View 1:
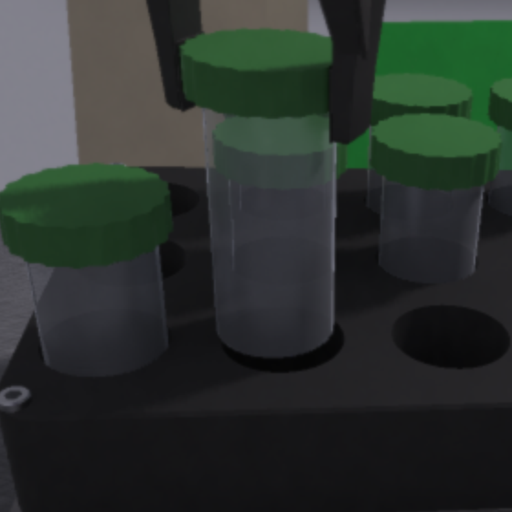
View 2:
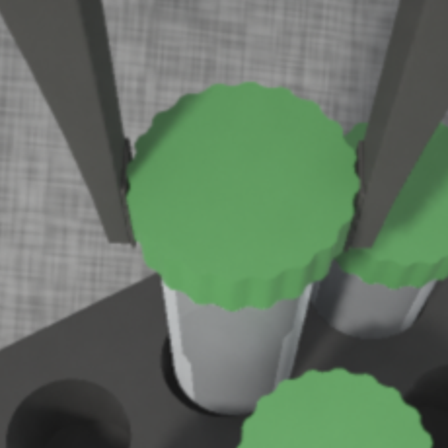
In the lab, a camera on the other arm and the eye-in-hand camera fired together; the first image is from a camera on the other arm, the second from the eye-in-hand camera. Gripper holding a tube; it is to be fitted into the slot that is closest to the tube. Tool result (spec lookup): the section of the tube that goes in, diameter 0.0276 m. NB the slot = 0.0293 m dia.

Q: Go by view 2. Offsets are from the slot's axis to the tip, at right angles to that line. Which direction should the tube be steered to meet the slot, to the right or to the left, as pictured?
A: It should be steered to the left.
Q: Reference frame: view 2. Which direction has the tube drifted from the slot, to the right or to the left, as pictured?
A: It has drifted to the right.
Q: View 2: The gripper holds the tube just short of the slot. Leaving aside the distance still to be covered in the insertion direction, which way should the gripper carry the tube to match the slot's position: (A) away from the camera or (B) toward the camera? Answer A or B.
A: A
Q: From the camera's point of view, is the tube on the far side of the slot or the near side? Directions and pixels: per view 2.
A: The near side
